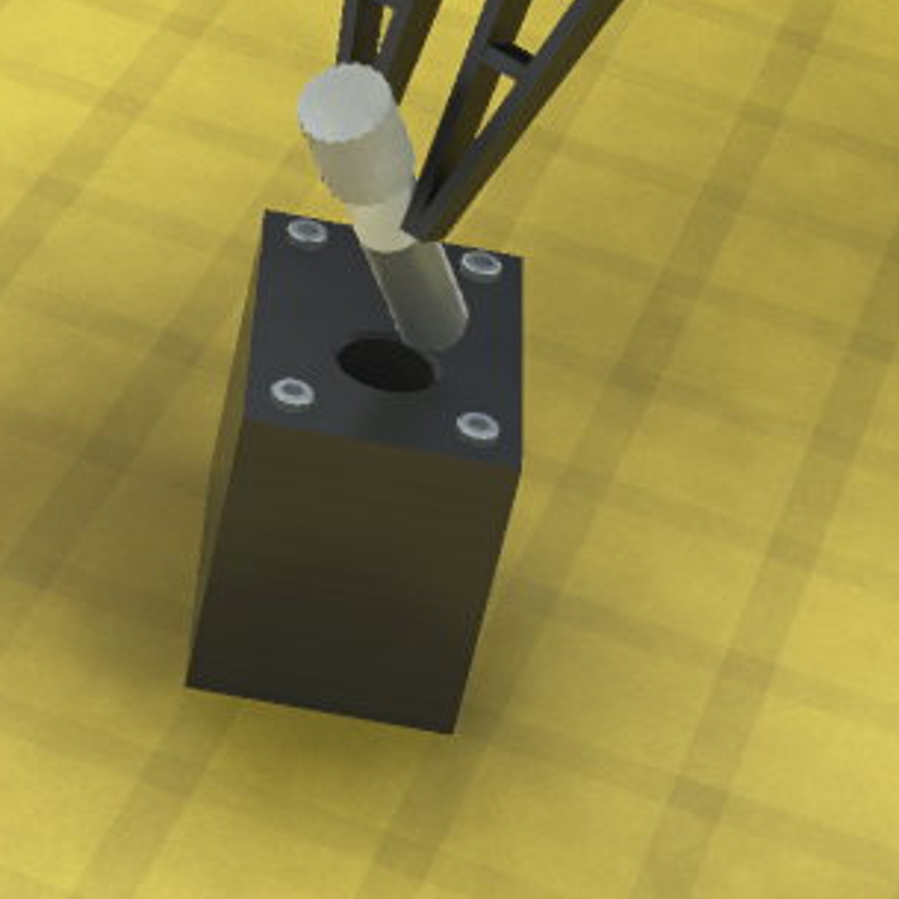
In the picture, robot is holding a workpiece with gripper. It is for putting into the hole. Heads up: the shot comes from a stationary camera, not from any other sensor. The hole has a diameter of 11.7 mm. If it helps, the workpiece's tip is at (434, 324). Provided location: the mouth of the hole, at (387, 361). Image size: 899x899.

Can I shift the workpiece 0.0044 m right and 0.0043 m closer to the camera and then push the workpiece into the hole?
Not yet. That move goes the wrong way. Swing the workpiece's rear end 20° right and 29° farther from the camera, pivoting on its bottom. Shift the workpiece 0.0044 m left and 0.0043 m closer to the camera. Then slide it straight in.

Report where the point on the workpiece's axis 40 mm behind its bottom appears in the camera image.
(356, 134)

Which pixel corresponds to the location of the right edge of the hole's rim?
(435, 372)

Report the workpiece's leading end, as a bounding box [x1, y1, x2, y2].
[403, 297, 465, 351]

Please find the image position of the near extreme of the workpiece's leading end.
(433, 351)

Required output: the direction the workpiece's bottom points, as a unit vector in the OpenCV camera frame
[0.26, 0.53, 0.81]

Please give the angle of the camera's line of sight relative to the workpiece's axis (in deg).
35°

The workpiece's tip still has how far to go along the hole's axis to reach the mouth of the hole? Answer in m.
0.0039 m

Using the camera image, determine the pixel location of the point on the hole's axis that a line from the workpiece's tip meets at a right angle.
(393, 334)

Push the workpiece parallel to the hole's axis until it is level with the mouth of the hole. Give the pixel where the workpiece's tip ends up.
(427, 351)
